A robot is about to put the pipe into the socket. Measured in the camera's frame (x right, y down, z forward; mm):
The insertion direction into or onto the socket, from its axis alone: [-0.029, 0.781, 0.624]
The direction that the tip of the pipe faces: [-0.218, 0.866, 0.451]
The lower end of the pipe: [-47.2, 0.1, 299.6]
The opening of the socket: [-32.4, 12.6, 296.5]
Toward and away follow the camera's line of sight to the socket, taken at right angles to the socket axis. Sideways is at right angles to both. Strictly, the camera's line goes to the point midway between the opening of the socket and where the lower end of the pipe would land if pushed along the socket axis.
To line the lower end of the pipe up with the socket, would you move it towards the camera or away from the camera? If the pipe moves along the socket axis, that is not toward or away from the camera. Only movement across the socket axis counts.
towards
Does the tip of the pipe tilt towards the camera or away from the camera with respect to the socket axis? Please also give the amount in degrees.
9° towards
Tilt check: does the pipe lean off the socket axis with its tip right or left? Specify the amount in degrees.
12° left
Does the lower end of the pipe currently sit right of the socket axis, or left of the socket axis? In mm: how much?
13 mm left
